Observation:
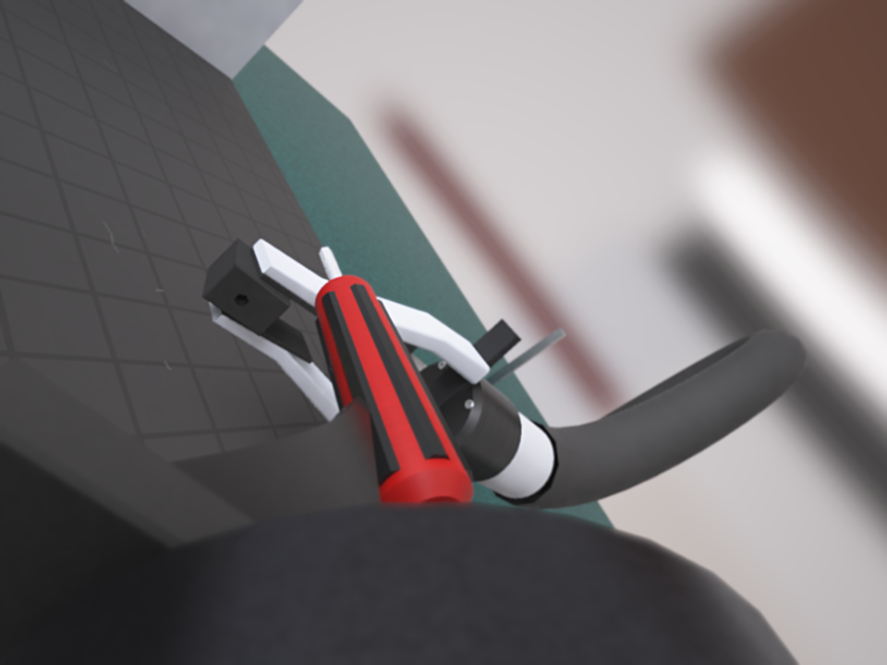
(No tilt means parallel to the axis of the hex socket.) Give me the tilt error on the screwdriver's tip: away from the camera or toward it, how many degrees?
Toward the camera, 2.6°

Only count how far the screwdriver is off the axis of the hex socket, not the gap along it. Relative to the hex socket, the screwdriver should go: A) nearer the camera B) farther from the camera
B

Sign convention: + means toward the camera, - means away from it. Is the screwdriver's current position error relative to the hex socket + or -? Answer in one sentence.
The error is +.

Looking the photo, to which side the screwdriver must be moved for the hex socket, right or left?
Left

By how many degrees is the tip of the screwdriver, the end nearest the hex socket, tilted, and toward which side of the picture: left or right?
1.8° to the left

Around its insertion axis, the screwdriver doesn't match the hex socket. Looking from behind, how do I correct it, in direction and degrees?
Clockwise by 22.3°
